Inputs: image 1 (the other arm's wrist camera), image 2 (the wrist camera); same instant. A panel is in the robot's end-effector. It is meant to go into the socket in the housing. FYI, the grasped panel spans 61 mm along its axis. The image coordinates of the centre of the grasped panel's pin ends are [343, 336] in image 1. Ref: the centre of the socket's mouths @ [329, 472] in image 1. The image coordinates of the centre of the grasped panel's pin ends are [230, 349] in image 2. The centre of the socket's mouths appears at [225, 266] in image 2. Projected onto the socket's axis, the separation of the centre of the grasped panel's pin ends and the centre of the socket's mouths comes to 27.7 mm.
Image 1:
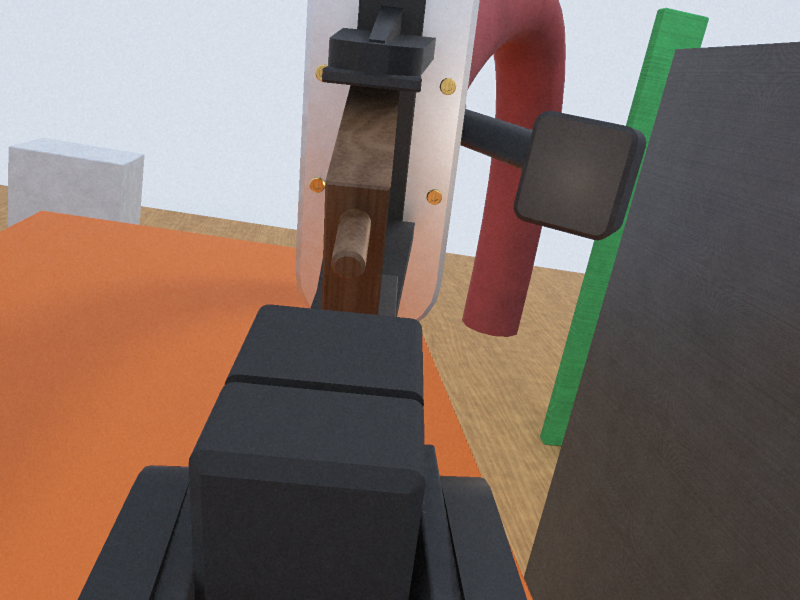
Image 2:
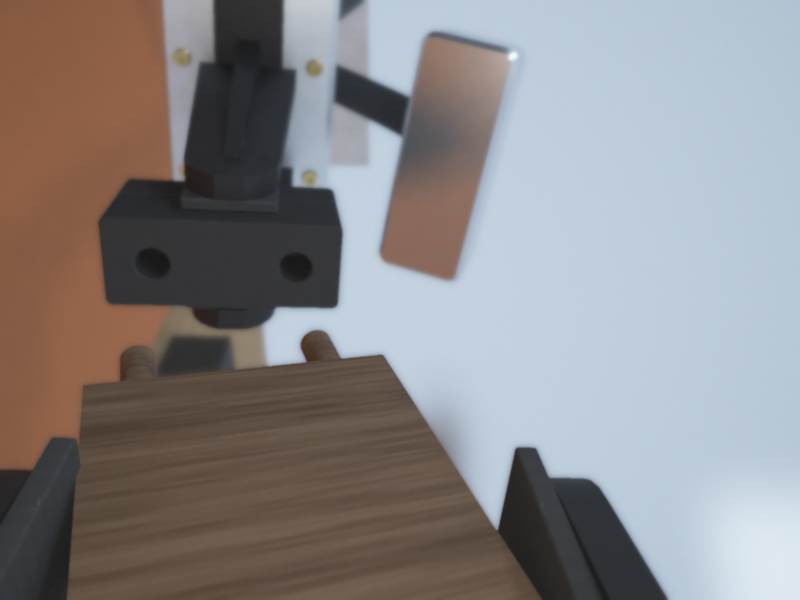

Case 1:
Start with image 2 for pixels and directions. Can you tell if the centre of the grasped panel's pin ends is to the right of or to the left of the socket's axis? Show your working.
Tip at [230, 349], socket at [225, 266]
Gap along the axis ≈ 27.7 mm
Pushed straight in, it lands at [240, 272]
Its miss has a component of 16.2 px right
Scale that way ≈ 5.63 px/mm
Offset = 16.2 / 5.63 = 2.9 mm
Answer: right
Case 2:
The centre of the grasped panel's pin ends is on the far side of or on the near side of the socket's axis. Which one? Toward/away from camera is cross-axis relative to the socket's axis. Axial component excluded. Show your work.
Image 2: tip at [230, 349], socket at [225, 266]
Image 1: tip at [343, 336], socket at [329, 472]
Let g be the gap along the axis, d the offset away from image 2's camera, and s the offset to the right in image 2
s ≈ 2.9 mm
In image 2 it looks 11.8 mm out along the axis: 0.4 g + 0.91 d - 0.03 s = 11.8
In image 1 it looks 20.0 mm out along the axis: 0.65 g - 0.17 d + 0.74 s = 20.0
Solving: g = 27.7 mm, d = 0.9 mm
Answer: far side
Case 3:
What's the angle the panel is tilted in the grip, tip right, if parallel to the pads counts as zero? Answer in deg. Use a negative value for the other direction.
-15
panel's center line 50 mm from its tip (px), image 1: [367, 182]
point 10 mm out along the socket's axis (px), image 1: [338, 420]
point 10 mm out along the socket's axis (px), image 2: [220, 289]
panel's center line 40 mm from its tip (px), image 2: [287, 554]
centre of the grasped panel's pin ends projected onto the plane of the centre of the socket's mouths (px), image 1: [320, 452]
